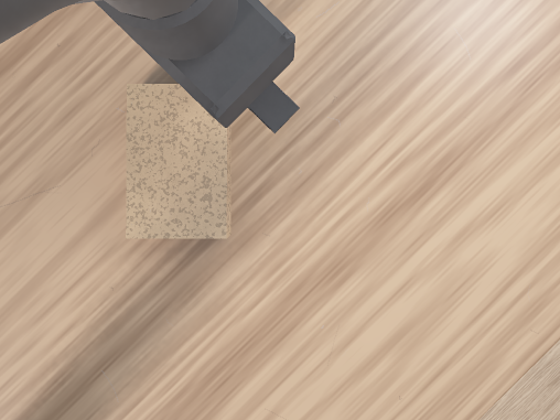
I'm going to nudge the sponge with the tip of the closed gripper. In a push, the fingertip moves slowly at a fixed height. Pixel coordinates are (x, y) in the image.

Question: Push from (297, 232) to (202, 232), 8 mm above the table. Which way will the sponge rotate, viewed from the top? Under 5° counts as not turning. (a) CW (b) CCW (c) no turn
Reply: a
